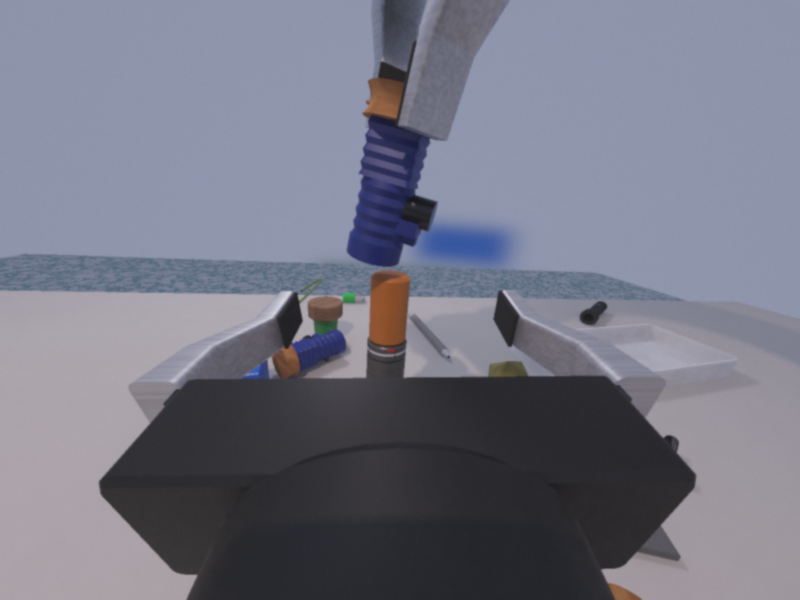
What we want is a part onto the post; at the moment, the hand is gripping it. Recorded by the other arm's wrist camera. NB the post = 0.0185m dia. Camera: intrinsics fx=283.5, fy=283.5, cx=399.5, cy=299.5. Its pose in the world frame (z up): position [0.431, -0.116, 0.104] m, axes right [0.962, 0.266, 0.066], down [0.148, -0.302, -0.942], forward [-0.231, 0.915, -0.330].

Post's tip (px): (390, 274)
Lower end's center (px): (373, 256)
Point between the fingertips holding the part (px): (400, 133)
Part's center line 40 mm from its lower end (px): (394, 159)
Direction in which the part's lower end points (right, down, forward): [-0.25, 0.88, 0.41]
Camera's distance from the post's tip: 13.2 cm
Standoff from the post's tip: 8 mm
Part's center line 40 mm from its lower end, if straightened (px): (376, 157)
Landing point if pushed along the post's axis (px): (372, 274)
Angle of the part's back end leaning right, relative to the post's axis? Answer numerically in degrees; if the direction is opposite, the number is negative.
11
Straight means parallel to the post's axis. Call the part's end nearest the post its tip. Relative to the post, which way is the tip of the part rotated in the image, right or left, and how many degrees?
Left, 11 degrees
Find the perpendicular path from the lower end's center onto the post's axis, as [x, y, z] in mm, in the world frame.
[7.5, 4.4, 0.0]
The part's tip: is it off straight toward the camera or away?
Away, by 6°.
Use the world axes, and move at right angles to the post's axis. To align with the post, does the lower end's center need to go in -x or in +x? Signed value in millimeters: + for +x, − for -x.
7
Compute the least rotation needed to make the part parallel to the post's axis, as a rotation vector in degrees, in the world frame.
[-3, -12, 0]
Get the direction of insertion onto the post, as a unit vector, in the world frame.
[0.00, 0.00, -1.00]
